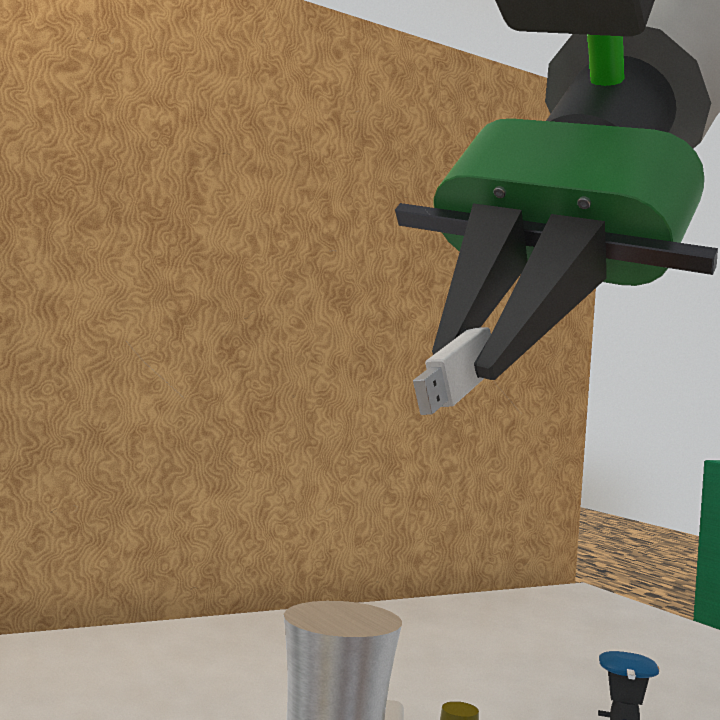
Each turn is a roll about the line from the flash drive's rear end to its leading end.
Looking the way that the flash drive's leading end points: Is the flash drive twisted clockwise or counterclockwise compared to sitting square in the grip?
Clockwise
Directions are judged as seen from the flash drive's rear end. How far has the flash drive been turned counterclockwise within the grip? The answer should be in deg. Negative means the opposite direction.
-15
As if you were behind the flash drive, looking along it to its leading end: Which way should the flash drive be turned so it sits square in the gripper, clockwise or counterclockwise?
Counterclockwise
